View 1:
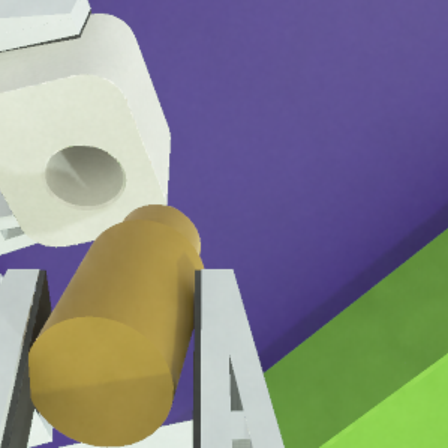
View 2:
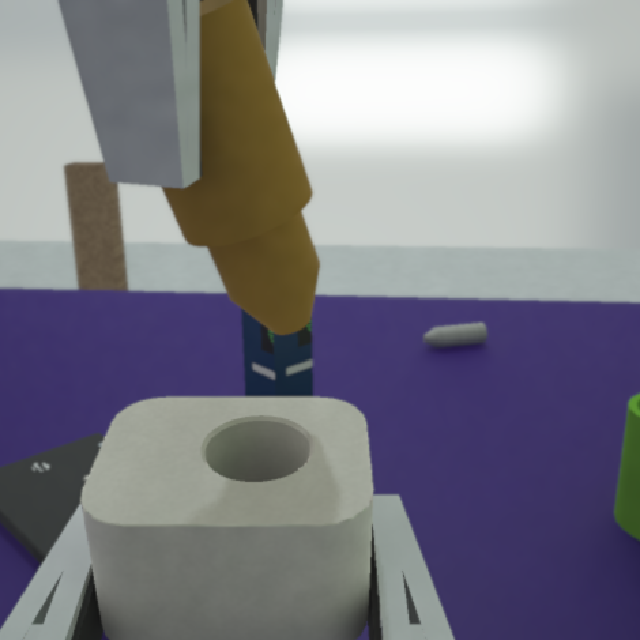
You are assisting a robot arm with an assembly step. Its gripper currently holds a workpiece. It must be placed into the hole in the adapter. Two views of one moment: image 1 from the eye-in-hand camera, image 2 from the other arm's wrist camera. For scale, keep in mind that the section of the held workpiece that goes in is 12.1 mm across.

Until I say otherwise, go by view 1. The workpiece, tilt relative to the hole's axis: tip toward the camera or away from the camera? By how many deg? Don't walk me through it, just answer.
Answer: Away, 15.1°
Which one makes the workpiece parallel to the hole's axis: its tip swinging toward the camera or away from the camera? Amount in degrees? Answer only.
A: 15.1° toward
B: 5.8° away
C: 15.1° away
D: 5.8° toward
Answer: A
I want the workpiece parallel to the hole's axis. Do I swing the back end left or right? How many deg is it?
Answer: Right, 10.8°
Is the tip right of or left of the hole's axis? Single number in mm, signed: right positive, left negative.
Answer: 13.5
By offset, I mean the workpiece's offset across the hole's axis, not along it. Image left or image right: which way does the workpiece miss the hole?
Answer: Image right
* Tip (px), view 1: (167, 222)
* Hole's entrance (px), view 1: (83, 178)
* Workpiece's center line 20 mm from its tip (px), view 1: (137, 292)
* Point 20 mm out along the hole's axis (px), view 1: (66, 271)
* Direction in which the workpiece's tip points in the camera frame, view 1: [0.13, -0.29, 0.95]
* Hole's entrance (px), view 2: (257, 446)
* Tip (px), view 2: (291, 322)
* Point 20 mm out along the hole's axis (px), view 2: (251, 291)
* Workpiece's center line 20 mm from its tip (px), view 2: (234, 179)
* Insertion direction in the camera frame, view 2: [0.00, 0.90, 0.44]
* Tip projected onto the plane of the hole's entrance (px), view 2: (292, 389)
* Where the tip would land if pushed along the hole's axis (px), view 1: (170, 179)
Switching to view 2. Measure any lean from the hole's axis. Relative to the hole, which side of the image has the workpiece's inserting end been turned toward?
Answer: Right
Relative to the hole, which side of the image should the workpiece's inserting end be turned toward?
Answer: Left
